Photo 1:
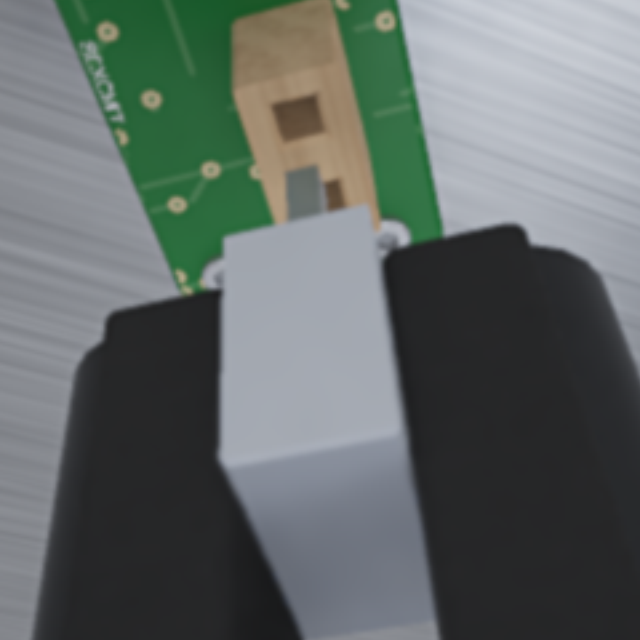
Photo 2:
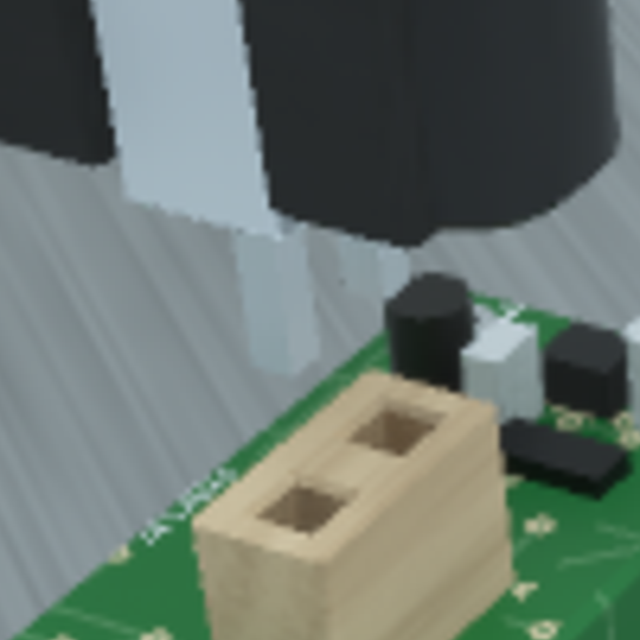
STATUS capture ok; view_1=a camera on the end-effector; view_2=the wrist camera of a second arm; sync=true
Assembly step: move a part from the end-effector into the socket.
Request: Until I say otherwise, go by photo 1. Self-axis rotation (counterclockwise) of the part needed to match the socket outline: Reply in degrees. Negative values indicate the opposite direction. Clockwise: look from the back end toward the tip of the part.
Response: 0
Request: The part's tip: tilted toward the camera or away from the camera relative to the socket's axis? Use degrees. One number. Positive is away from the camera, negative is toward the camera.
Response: 0
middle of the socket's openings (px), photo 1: [311, 164]
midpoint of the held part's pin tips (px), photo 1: [318, 225]
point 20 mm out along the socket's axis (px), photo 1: [327, 334]
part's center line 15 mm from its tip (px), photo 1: [330, 367]
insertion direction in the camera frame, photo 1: [-0.01, -0.68, 0.73]
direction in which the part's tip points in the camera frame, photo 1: [0.00, -0.68, 0.73]
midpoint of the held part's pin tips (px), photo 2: [333, 323]
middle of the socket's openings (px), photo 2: [346, 463]
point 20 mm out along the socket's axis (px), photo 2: [300, 125]
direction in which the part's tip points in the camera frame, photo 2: [0.01, 0.79, 0.61]
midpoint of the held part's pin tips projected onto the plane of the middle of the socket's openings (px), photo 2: [352, 461]
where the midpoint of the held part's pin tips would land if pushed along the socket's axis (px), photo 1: [311, 161]
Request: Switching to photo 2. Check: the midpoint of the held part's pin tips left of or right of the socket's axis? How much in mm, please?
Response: right, 0.3 mm
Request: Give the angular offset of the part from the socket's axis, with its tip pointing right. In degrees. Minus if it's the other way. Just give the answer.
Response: 0
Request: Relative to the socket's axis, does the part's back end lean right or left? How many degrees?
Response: 0°
